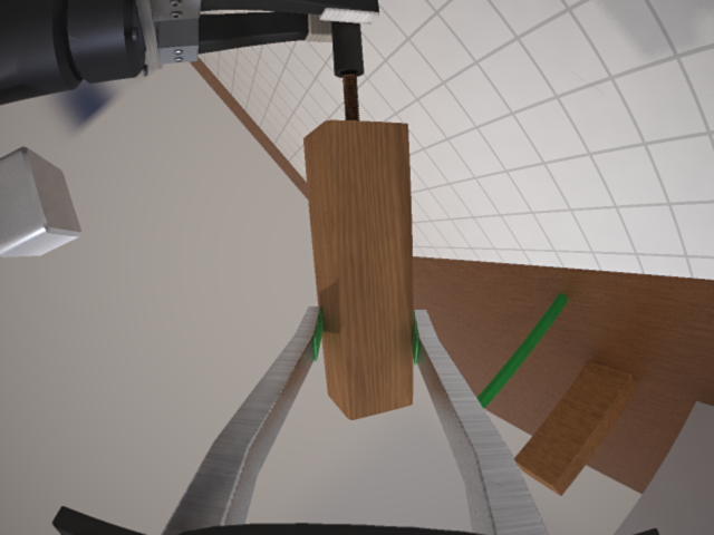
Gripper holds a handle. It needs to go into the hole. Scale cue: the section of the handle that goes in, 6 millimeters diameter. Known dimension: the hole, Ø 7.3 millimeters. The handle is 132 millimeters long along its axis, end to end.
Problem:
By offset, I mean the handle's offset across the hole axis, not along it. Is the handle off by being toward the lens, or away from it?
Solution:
Toward the lens, 2.7 mm.
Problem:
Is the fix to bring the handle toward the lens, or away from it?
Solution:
Away from the lens, 2.7 mm.
